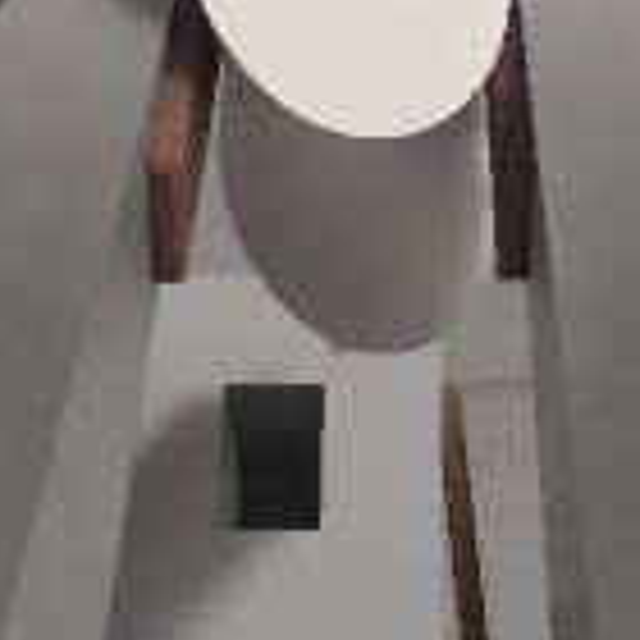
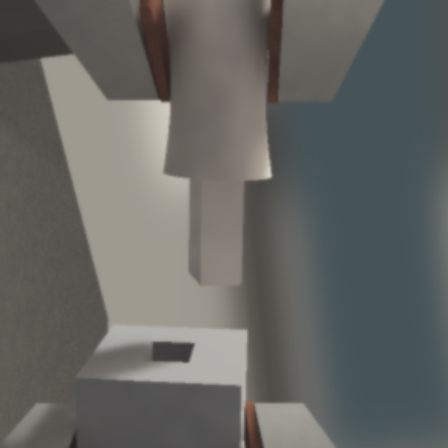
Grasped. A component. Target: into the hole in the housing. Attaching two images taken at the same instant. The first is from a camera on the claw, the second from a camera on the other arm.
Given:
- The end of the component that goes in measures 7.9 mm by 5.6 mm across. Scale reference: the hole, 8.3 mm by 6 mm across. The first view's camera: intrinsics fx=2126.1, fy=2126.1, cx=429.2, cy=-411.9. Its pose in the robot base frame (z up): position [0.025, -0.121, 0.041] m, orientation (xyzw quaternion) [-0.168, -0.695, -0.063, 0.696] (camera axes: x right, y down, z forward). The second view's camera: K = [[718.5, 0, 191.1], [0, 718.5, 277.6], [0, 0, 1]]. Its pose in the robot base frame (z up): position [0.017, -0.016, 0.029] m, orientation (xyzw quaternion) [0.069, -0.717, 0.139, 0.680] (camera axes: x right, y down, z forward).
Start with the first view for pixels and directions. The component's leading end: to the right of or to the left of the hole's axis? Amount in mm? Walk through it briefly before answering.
Tip at (360, 281), hole at (271, 455)
Gap along the axis ≈ 8.5 mm
Pushed straight in, it lands at (363, 340)
Its miss has a component of 101.8 px right
Scale that way ≈ 16.84 px/mm
Offset = 101.8 / 16.84 = 6.0 mm
=> 6.0 mm right
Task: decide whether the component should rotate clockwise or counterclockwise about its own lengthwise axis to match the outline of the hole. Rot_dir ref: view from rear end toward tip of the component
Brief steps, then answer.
Across its tip, its midline runs from (313, 296) to (406, 267)
Matched to the hole, that would run from (311, 281) to (409, 281)
So it's rolled about 17° counterclockwise
=> clockwise
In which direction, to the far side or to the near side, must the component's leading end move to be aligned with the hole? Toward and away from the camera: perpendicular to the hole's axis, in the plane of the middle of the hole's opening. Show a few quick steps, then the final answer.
The first view: tip at (360, 281), hole at (271, 455)
The second view: tip at (214, 279), hole at (169, 351)
Let g be the gap along the axis, d the offset away from the first view's camera, and s the offset to the right in the first view
s ≈ 6.0 mm
In the first view it looks 8.3 mm out along the axis: 0.34 g + 0.94 d - 0.06 s = 8.3
In the second view it looks 10.0 mm out along the axis: 0.95 g + 0.32 d = 10.0
Solving: g = 8.5 mm, d = 6.2 mm
=> near side
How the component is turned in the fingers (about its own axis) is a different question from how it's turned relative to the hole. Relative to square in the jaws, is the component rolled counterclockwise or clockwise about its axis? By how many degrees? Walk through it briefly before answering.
Across its tip, its midline runs from (313, 296) to (406, 267)
Square in the fingers, that would run from (311, 281) to (409, 281)
So it's rolled about 17° counterclockwise
=> 17 degrees counterclockwise
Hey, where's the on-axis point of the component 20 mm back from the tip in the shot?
(352, 115)
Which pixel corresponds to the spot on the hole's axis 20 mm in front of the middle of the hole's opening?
(251, 315)
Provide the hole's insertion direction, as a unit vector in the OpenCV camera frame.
[0.00, 0.67, 0.75]
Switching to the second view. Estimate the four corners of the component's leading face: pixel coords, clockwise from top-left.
(188, 273), (226, 272), (241, 285), (200, 286)
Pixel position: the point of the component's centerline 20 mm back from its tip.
(216, 132)
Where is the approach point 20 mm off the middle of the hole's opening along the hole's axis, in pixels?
(170, 201)
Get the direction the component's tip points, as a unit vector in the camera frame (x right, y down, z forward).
[-0.01, 0.98, 0.22]
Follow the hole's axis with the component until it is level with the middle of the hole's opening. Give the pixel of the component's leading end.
(213, 337)
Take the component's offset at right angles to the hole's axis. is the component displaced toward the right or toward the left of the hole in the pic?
toward the right
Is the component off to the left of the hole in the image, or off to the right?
It's off to the right.
